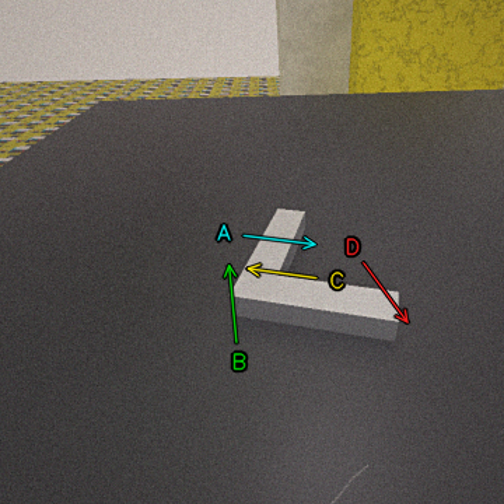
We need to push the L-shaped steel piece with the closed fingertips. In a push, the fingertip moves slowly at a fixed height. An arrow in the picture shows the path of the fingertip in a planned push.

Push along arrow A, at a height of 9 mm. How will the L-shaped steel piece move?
It slides, and turns clockwise by about 30° (seen from above).
